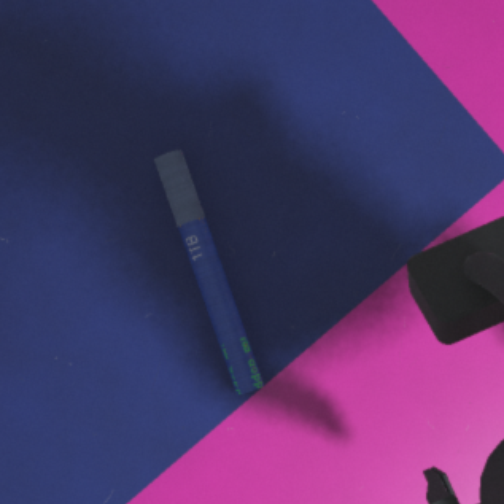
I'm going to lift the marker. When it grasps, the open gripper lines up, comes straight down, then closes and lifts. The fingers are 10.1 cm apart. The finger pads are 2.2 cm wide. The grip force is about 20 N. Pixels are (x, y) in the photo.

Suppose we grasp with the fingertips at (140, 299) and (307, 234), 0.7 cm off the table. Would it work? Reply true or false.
true
